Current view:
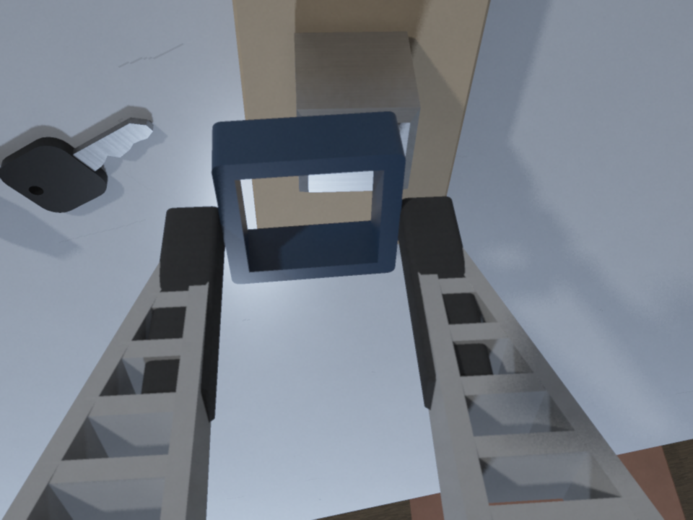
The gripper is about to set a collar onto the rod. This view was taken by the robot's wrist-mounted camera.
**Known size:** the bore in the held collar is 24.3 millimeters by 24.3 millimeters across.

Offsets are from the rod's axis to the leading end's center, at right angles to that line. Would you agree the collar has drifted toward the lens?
Yes
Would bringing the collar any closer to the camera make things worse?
Yes
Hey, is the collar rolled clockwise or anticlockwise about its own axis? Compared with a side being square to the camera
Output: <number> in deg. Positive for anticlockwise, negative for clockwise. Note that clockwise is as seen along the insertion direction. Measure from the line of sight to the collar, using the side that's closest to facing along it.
-2.1
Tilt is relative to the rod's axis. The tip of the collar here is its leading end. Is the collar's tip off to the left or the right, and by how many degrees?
The left, 2.4°
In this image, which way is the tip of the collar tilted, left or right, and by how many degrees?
Left, 2.4 degrees
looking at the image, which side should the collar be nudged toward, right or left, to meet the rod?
right
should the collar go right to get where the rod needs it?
yes
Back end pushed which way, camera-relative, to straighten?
Away from the camera.
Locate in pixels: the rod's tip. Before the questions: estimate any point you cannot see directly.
(356, 159)
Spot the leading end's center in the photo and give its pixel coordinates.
(307, 181)
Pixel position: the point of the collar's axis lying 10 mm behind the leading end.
(311, 221)
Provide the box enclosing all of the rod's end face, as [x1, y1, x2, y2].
[307, 122, 410, 192]
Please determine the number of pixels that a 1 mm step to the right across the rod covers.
5.0
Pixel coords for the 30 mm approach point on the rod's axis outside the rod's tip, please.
(369, 285)
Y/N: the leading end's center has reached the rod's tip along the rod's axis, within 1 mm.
no
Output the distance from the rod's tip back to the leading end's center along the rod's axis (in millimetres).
9.4
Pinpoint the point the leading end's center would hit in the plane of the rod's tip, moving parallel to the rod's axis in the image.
(306, 144)
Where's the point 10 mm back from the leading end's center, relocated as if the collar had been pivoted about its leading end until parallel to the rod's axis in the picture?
(309, 223)
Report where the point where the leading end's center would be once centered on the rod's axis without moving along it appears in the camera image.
(360, 195)
